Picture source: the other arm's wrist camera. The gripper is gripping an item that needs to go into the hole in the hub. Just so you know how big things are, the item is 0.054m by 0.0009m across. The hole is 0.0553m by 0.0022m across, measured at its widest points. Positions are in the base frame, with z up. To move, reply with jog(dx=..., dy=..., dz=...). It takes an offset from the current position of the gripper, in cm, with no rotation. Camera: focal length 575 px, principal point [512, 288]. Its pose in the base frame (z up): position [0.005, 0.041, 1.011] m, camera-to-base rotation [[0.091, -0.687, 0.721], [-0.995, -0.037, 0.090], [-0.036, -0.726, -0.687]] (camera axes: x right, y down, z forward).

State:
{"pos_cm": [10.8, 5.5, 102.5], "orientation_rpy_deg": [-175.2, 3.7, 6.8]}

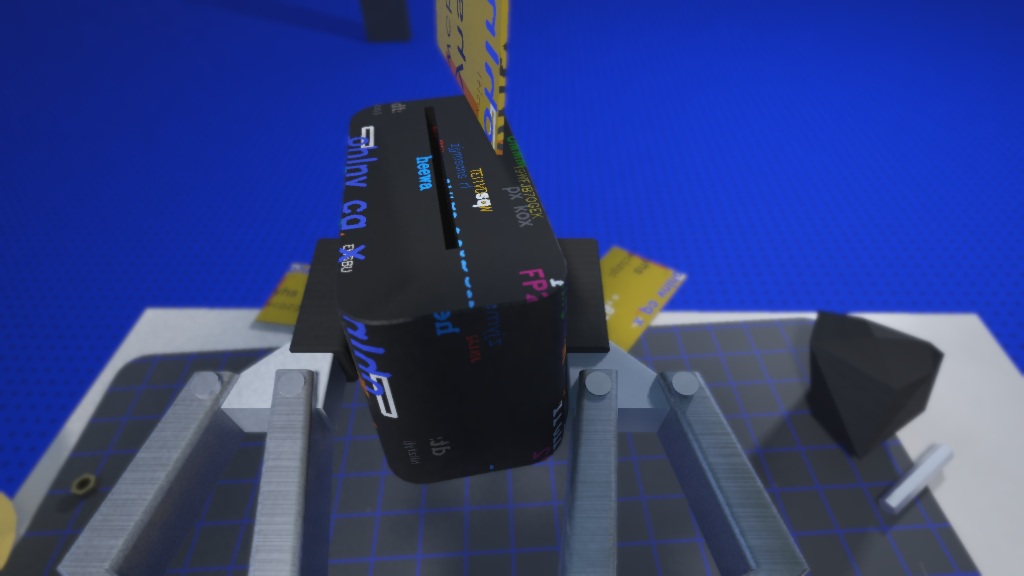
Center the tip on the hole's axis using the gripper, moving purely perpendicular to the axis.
jog(dx=-0.8, dy=0.5, dz=0.0)
